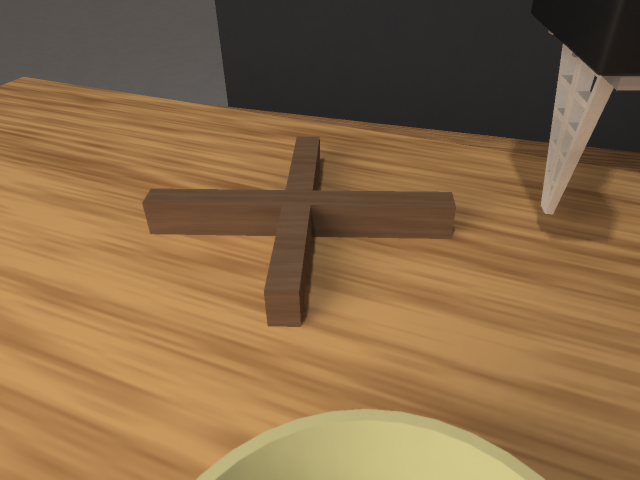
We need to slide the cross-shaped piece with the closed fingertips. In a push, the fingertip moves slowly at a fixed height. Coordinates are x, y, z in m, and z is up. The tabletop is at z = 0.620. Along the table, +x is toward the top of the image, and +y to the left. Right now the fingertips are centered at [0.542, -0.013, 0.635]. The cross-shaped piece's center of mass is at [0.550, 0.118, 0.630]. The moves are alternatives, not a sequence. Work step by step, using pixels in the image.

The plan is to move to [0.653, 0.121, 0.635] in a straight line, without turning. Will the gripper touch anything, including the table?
Path of the gripper's tip: [546, 209] to [298, 127]
Height above the table: 0.015 m to 0.015 m
Nothing is in the way.
Answer: No.

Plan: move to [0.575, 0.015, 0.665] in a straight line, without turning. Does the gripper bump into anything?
Path of the gripper's tip: [546, 209] to [487, 131]
Height above the table: 0.015 m to 0.045 m
Nothing is in the way.
Answer: No.

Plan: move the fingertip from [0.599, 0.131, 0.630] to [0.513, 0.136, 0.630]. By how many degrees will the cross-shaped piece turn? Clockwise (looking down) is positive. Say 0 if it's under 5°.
Center of mass: [298, 213]
Path: [280, 170] to [259, 255]
Looking along the push, its line passes 0.016 m right of the center of mass.
Pushing on the right turns it counterclockwise.
Answer: -31

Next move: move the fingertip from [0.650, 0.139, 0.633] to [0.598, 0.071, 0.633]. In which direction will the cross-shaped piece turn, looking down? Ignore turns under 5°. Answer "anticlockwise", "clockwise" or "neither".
Center of mass: [298, 213]
Path: [272, 131] to [376, 165]
Looking along the push, its line passes 0.067 m left of the center of mass.
Pushing on the left turns it clockwise.
Answer: clockwise

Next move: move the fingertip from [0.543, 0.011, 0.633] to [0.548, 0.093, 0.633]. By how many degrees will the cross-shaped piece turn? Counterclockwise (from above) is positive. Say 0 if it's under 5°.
Center of mass: [298, 213]
Path: [499, 212] to [344, 210]
The line of the push goes through the center of mass.
That leaves almost no lever to turn it.
Answer: 0

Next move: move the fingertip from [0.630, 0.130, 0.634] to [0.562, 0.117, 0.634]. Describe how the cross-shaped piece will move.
Center of mass: [298, 213]
Path: [284, 143] to [300, 195]
Looking along the push, its line passes 0.003 m left of the center of mass.
The fingertip meets that side 76° from head-on, so it slides along it, and the force ends up left of the center of mass.
That turns it clockwise.
Answer: It slides, and turns clockwise by about 5° (seen from above).

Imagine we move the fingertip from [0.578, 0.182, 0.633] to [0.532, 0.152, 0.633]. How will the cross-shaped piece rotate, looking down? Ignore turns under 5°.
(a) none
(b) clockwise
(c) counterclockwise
Center of mass: [298, 213]
Path: [191, 184] to [232, 227]
Looking along the push, its line passes 0.038 m right of the center of mass.
Pushing on the right turns it counterclockwise.
Answer: c
